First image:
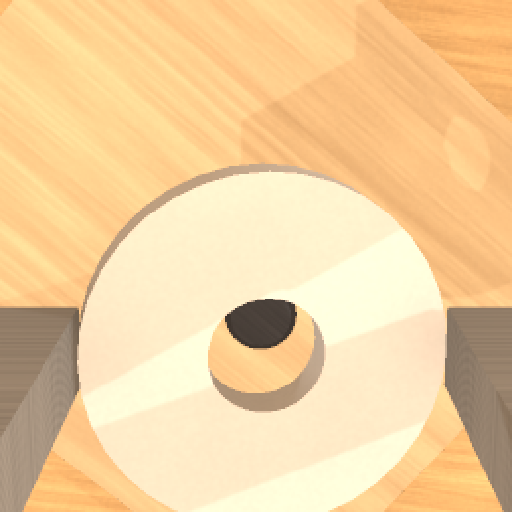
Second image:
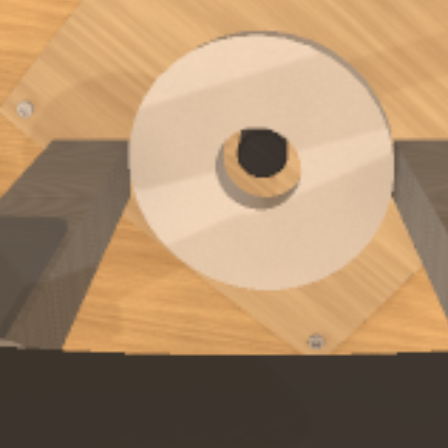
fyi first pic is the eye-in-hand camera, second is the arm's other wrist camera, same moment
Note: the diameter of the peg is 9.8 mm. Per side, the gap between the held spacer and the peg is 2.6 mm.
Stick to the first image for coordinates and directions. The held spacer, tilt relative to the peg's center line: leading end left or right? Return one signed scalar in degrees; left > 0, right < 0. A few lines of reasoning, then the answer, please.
Leading end at [258, 339]
10 mm back along its center line: [271, 365]
If it were straight, that would be at [261, 365]
The difference has a component of 9.9 px right
At about 8.15 px/mm, that's 9.9 / 8.15 = 1.2 mm
Its back end leans asin(1.2 / 10) = 7° that way, so its leading end points left
Final answer: 7

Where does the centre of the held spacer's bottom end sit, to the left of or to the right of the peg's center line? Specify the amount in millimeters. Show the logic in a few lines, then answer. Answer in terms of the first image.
Leading end at [258, 339], peg at [260, 317]
Gap along the axis ≈ 6.0 mm
Pushed straight on, it lands at [257, 326]
Its miss has a component of 4.2 px left
Scale that way ≈ 7.3 px/mm
Offset = 4.2 / 7.3 = 0.6 mm
Final answer: 0.6 mm left

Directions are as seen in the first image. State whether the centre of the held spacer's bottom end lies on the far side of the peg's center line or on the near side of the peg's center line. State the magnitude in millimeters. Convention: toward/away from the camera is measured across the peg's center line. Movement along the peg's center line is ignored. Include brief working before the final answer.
The first image: leading end at [258, 339], peg at [260, 317]
The second image: leading end at [263, 158], peg at [262, 155]
Let g be the gap along the axis, d the offset away from the first image's camera, and s the offset to the right in the first image
s ≈ -0.6 mm
In the first image it looks 2.9 mm out along the axis: 0.29 g + 0.96 d + 0.01 s = 2.9
In the second image it looks 0.5 mm out along the axis: 0.3 g - 0.94 d + 0.18 s = 0.5
Solving: g = 5.9 mm, d = 1.2 mm
Final answer: 1.2 mm to the far side
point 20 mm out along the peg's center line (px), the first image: [266, 365]
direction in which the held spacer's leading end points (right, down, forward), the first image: [-0.15, -0.23, 0.96]
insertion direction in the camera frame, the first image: [-0.03, -0.23, 0.97]
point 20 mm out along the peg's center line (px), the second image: [258, 190]
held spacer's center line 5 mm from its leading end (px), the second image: [259, 166]
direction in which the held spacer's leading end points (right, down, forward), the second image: [0.15, -0.22, 0.96]
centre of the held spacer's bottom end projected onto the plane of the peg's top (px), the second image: [264, 148]
